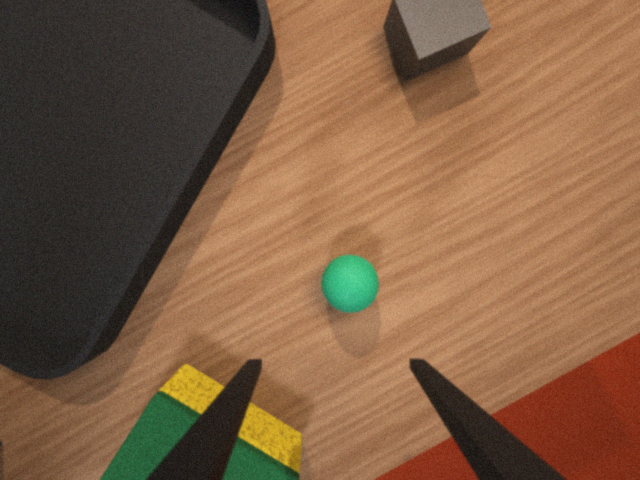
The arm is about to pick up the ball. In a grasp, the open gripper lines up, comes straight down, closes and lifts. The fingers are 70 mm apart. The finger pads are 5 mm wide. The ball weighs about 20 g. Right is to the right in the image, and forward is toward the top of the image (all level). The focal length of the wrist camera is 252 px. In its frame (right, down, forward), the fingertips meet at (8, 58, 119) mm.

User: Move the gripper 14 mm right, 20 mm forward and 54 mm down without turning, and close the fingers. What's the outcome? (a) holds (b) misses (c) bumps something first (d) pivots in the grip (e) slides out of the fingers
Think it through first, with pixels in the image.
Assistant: Open fingertips: (299, 291) and (400, 291)
Their height above the table: 23 mm
Way in: clear.
The fingers overlap it by 16 mm from their tips.
Width at the pads: 38 mm
Once gripped, the pads press on it about 15° from head-on.
Weight: about 20 g
Center of mass: (349, 283), 5 mm horizontally from the middle of where it's gripped
The pads can hold that.
Answer: a

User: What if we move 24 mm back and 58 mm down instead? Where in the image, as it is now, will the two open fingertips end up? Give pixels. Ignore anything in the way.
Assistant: (279, 352) and (378, 352)

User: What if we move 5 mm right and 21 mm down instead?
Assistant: (278, 343) and (404, 343)

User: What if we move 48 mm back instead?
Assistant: (263, 460) and (407, 459)

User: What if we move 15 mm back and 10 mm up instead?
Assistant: (256, 409) and (416, 408)

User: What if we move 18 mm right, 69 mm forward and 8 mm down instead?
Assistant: (300, 217) and (441, 218)

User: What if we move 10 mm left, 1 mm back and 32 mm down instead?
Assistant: (257, 336) and (374, 336)

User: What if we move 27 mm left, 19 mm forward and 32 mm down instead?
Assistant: (227, 302) and (345, 303)
